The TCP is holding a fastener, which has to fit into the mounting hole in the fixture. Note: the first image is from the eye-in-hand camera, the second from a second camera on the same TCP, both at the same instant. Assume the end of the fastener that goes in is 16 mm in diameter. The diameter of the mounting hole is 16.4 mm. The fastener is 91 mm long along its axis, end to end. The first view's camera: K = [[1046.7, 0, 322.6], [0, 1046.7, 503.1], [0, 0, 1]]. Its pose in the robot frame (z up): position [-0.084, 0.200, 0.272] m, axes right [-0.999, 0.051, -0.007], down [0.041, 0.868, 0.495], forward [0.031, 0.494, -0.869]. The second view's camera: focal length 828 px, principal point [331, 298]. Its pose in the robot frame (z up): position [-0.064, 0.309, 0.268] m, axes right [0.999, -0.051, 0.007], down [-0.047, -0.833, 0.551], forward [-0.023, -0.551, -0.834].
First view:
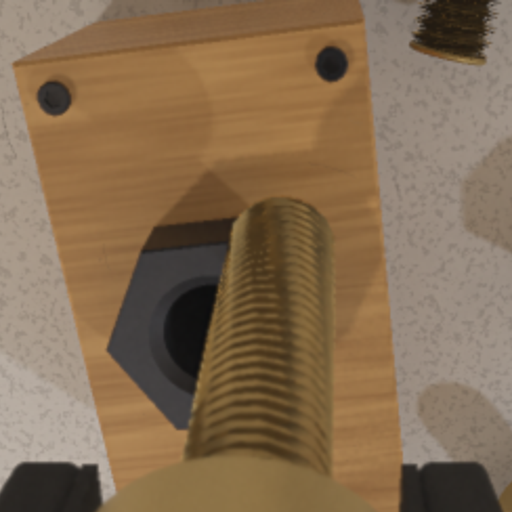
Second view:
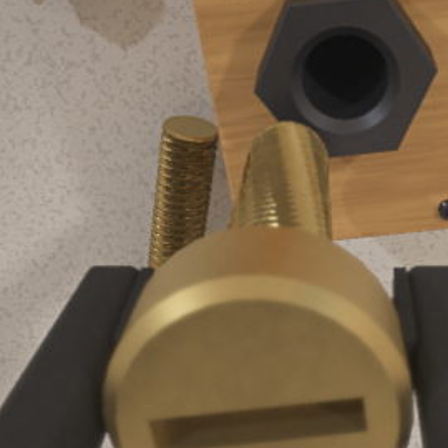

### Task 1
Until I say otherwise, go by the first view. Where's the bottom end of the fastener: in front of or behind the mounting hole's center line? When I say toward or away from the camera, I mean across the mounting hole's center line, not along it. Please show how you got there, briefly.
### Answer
The first view: tip at [282, 244], mounting hole at [214, 339]
The second view: tip at [288, 160], mounting hole at [345, 81]
Let g be the gap along the axis, d the offset away from the first view's camera, and s the offset to the right in the first view
s ≈ 7.0 mm
In the first view it looks -16.1 mm out along the axis: 0.37 g + 0.93 d - 0.05 s = -16.1
In the second view it looks 14.0 mm out along the axis: 0.32 g - 0.9 d - 0.29 s = 14.0
Solving: g = 1.2 mm, d = -17.4 mm
Answer: In front

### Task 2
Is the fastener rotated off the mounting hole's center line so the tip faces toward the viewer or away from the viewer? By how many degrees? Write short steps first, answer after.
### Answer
Tip at [282, 244]
50 mm back along its center line: [261, 433]
If it were straight, that would be at [263, 377]
The difference has a component of 56.7 px away from the viewer
At about 8.45 px/mm, that's 56.7 / 8.45 = 6.7 mm
Its back end leans asin(6.7 / 50) = 8° that way, so its tip points toward the viewer
Answer: Toward, 8 degrees
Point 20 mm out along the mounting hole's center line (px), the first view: [200, 391]
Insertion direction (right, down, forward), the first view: [0.01, -0.50, 0.87]
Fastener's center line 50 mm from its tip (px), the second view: [277, 260]
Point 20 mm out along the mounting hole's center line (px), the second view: [347, 122]
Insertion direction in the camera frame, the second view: [-0.01, -0.55, 0.83]
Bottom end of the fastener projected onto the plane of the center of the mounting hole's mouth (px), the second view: [288, 158]
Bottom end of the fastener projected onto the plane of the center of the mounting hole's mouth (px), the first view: [282, 242]
